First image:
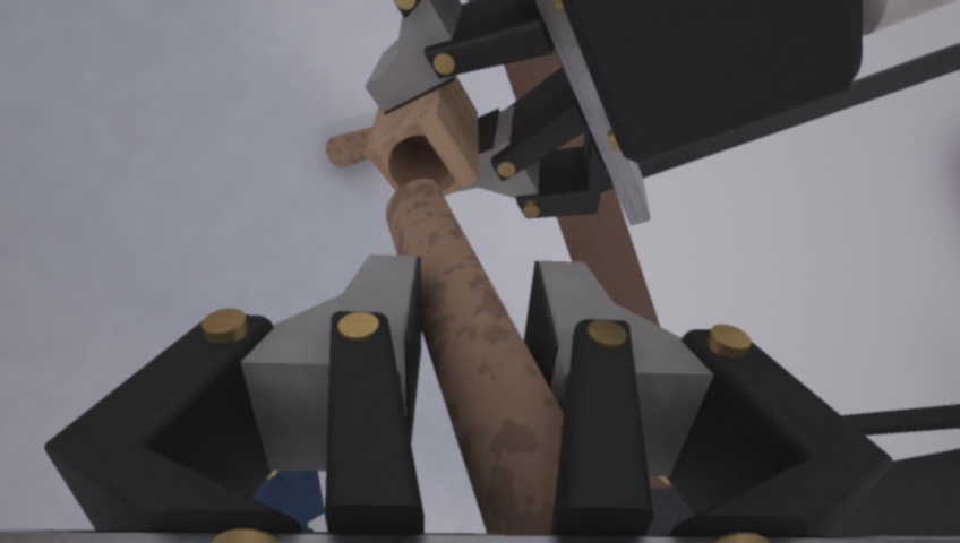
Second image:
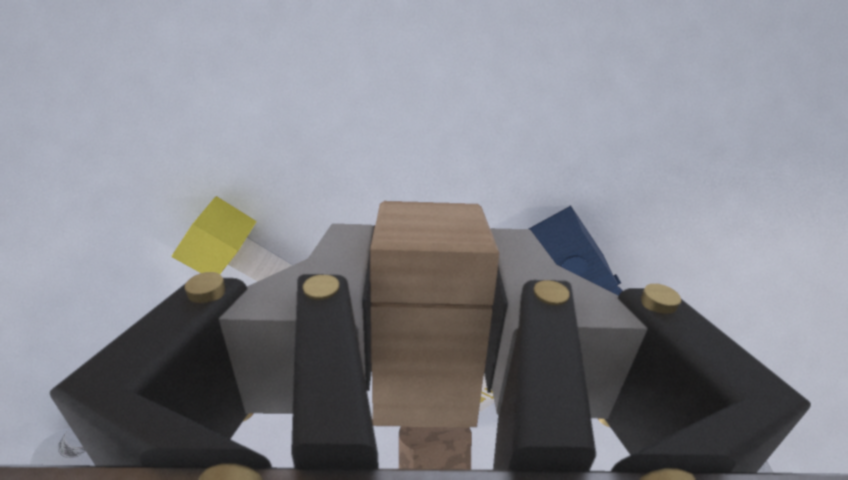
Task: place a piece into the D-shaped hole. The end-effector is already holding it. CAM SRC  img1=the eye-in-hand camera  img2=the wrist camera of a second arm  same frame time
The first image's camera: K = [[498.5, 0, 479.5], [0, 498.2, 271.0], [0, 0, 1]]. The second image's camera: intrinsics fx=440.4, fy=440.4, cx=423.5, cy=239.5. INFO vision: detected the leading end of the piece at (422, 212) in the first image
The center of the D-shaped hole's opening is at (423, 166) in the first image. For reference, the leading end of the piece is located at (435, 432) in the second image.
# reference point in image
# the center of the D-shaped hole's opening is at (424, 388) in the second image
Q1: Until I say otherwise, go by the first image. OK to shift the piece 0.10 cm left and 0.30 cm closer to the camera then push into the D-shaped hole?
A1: No. Swing the piece's tail end 15.0 degrees left and 10.4 degrees farther from the camera, pivoting on its tip. Roll it 18.4 degrees counterclockwise, as seen from its tail end. Then make that move, and slide it straight in.
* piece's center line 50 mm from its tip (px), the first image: (498, 381)
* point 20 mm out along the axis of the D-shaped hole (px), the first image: (416, 219)
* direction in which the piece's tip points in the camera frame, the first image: [-0.30, -0.56, 0.77]
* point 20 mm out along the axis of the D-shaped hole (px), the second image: (420, 457)
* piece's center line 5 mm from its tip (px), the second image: (434, 453)
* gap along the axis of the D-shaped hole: 1.35 cm
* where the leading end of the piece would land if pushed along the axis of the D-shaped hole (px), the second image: (438, 384)
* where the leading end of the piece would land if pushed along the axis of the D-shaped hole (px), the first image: (426, 178)

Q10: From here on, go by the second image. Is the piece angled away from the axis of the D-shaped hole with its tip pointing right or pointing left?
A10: left
